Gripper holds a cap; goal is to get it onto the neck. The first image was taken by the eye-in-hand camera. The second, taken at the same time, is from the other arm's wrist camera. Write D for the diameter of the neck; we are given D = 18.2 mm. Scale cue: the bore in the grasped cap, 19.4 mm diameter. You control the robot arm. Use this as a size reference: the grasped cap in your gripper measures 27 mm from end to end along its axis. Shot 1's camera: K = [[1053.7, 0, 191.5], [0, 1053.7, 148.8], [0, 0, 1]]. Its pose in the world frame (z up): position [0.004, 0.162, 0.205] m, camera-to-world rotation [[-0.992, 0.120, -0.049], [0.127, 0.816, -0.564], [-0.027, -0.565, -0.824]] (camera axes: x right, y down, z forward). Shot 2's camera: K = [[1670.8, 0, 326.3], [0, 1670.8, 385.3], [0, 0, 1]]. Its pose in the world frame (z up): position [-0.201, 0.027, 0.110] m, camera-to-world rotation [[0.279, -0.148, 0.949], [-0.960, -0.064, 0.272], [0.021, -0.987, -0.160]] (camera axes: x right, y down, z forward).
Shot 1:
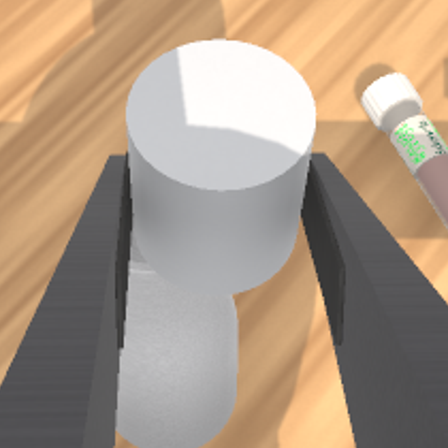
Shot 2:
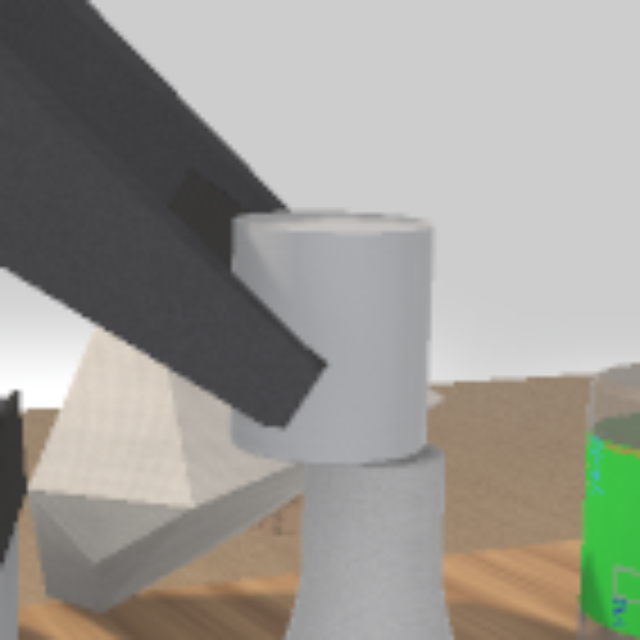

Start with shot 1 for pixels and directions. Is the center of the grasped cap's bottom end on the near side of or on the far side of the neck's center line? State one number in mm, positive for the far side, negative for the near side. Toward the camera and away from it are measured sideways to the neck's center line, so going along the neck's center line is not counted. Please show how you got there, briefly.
Shot 1: bottom at [215, 223], neck at [149, 219]
Shot 2: bottom at [327, 441], neck at [374, 449]
Let g be the gap along the axis, d the offset away from shot 1's camera, and s the offset to the right in shot 1
s ≈ 9.8 mm
In shot 1 it looks -1.7 mm out along the axis: 0.51 g + 0.86 d - 0.05 s = -1.7
In shot 2 it looks 0.9 mm out along the axis: 0.98 g - 0.06 d - 0.19 s = 0.9
Solving: g = 2.6 mm, d = -3.0 mm
Answer: -3.0

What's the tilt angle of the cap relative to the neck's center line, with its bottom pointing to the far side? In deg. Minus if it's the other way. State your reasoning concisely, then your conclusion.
If it were straight, the cap would be seen about 30° from end-on
It's seen about 32° from end-on
Its back end leans 32 - 30 = 2° to the far side, so its bottom points to the near side
Answer: -2

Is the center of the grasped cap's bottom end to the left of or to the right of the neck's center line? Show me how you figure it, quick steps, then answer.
Bottom at [215, 223], neck at [149, 219]
Gap along the axis ≈ 2.6 mm
Pushed straight on, it lands at [215, 232]
Its miss has a component of 64.7 px right
Scale that way ≈ 6.63 px/mm
Offset = 64.7 / 6.63 = 9.8 mm
Answer: right

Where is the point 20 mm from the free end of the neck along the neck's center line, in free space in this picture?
[141, 144]

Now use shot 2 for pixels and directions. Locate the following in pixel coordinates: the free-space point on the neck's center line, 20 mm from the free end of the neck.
[378, 294]

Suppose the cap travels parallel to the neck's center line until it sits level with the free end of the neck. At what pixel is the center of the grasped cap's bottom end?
[327, 461]
